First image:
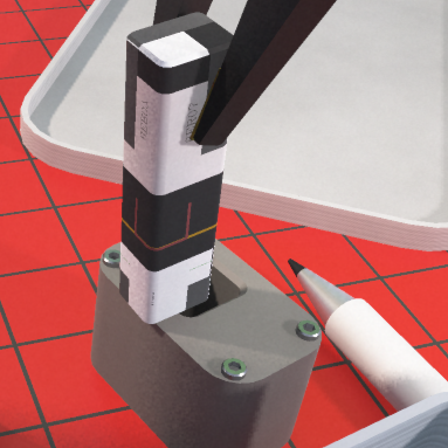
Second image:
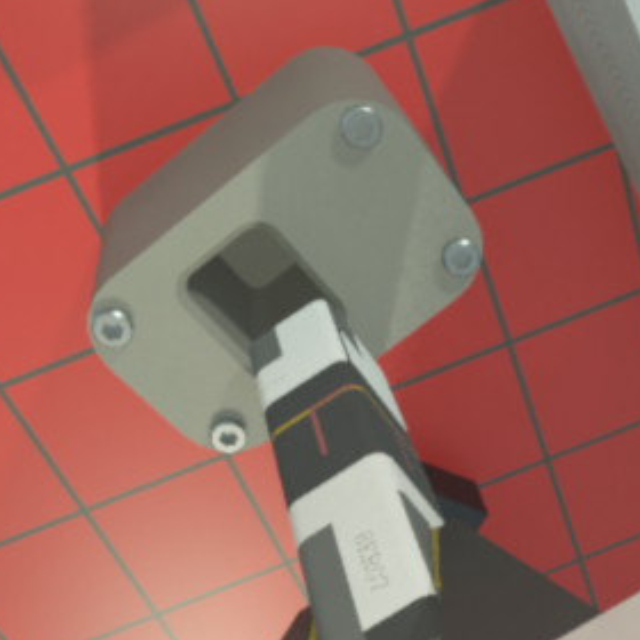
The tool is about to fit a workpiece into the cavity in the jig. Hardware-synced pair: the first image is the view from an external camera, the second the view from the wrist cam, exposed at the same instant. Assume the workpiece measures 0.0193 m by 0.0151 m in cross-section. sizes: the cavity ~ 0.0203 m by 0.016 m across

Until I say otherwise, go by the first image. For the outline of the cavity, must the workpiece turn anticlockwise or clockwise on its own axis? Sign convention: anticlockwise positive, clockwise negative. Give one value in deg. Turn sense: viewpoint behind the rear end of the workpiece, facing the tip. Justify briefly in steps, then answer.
Across its tip, its midline runs from (134,308) to (192,283)
Matched to the cavity, that would run from (135,310) to (190,281)
So it's rolled about 5° clockwise
Answer: 5
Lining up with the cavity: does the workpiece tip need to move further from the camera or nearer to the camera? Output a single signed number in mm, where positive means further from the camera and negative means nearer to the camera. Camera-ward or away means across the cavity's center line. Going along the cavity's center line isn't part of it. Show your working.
The first image: tip at (163,295), cavity at (197,284)
The second image: tip at (317,362), cavity at (263,304)
Let g be the gap along the axis, d the offset away from the first image's camera, and s the offset to the right in the first image
s ≈ -8.0 mm
In the first image it looks -4.5 mm out along the axis: 0.76 g + 0.65 d + 0.01 s = -4.5
In the second image it looks 6.9 mm across the axis (right is positive): -0.97 d + 0.23 s = 6.9
Solving: g = 1.9 mm, d = -9.0 mm
Answer: 9.0
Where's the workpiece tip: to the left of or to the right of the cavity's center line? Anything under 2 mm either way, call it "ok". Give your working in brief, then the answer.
Tip at (163,295), cavity at (197,284)
Gap along the axis ≈ 2.0 mm
Pushed straight in, it lands at (162,301)
Its miss has a component of 31.2 px to the left
Scale that way ≈ 3.89 px/mm
Offset = 31.2 / 3.89 = 8.0 mm
Answer: Left
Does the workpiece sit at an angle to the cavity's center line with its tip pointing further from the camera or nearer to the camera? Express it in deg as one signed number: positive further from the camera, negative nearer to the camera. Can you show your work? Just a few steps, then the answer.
If it were straight, the workpiece would be seen about 49° from end-on
It's seen about 45° from end-on
Its rear end leans 49 - 45 = 4° nearer to the camera, so its tip points further from the camera
Answer: 4
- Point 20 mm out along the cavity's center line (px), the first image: (208,224)
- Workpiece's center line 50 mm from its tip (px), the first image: (175,135)
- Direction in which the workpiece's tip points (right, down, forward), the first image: [0.02, 0.74, 0.67]
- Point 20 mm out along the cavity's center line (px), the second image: (272,363)
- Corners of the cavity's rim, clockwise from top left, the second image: (177,289), (259,222), (345,320), (267,380)
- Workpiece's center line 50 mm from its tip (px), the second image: (385,566)
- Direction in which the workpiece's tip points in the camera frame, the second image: [-0.28, -0.60, 0.75]
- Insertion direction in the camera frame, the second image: [-0.23, -0.55, 0.80]
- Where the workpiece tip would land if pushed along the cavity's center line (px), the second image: (316,357)
